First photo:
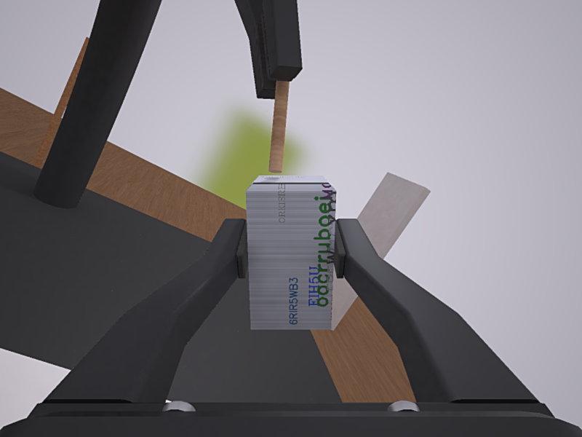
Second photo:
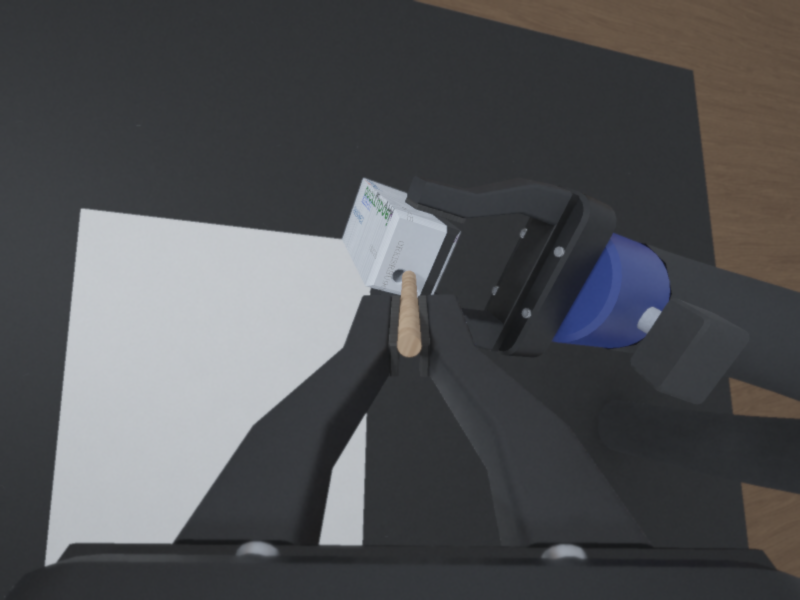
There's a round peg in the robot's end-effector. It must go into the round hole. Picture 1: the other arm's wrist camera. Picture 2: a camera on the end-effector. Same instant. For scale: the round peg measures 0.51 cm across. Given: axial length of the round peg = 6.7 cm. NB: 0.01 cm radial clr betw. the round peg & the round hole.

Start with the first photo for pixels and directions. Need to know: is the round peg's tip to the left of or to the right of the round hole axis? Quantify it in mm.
1.4 mm right
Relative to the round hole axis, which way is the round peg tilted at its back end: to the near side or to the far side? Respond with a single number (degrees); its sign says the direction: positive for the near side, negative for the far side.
-20
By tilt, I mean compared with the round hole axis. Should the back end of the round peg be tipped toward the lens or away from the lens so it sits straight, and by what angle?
Toward the lens, 20°
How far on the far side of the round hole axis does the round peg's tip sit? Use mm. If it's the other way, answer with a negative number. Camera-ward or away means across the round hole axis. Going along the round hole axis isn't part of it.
-2.4
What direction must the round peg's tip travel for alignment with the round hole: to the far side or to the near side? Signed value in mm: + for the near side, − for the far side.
-2.4
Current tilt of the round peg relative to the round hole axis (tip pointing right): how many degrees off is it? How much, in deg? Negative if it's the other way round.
-6
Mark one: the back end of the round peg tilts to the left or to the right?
right
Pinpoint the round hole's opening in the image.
(271, 178)
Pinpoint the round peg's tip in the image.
(275, 171)
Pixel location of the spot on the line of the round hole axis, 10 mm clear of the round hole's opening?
(271, 151)
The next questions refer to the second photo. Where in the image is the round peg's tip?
(409, 277)
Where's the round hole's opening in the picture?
(399, 276)
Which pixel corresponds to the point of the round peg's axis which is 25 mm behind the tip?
(409, 295)
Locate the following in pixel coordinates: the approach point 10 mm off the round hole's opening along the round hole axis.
(407, 287)
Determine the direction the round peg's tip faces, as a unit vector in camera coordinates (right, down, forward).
[0.02, -0.27, 0.96]
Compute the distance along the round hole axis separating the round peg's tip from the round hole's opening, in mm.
2.9
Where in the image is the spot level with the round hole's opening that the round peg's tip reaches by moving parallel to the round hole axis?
(406, 274)
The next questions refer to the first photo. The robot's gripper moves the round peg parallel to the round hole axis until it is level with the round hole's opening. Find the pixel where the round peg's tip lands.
(275, 179)
